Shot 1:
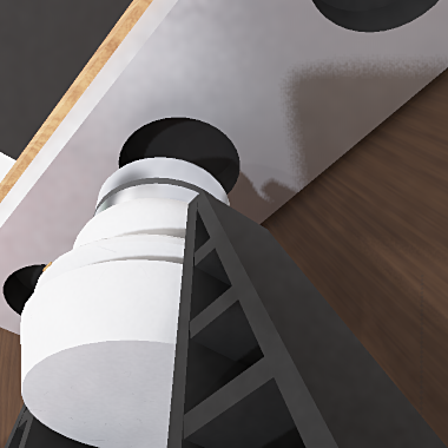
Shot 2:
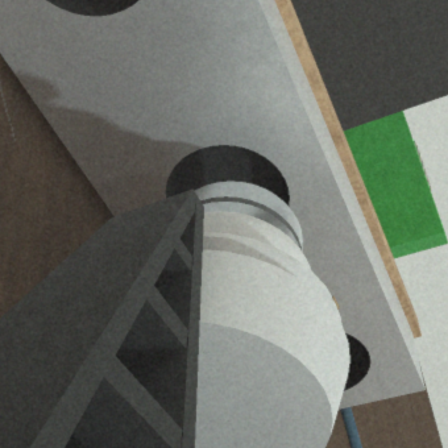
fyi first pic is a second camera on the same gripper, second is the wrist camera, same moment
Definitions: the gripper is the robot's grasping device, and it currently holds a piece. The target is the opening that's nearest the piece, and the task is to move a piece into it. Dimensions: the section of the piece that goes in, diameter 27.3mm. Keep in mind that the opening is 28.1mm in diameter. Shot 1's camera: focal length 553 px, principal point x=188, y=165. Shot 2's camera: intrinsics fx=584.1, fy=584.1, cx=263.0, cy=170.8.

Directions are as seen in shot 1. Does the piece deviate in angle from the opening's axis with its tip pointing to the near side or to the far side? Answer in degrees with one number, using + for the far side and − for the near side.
-3.3
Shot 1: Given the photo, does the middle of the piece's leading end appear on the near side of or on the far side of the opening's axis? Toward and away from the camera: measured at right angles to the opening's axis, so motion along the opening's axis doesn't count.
near side
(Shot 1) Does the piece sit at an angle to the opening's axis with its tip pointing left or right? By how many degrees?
0.9° right
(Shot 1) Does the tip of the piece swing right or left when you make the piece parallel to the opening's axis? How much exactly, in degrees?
0.9° left
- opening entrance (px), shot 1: x=179, y=167
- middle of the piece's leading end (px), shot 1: x=164, y=204
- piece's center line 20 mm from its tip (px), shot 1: x=156, y=283
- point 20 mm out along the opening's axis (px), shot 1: x=176, y=229
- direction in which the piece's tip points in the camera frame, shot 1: [0.04, -0.66, 0.75]
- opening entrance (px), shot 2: x=227, y=198
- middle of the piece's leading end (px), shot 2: x=235, y=235
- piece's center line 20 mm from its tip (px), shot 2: x=222, y=304
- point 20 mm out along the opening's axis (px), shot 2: x=218, y=257
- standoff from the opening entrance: 14.6 mm
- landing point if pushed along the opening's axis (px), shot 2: x=240, y=193
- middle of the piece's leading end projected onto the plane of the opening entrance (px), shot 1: x=167, y=161
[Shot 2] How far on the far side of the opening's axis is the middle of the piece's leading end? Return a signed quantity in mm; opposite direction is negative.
-1.8
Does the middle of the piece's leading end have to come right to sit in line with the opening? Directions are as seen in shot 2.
no
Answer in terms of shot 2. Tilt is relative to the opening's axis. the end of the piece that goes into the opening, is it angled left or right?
right
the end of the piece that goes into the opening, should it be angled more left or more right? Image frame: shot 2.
left
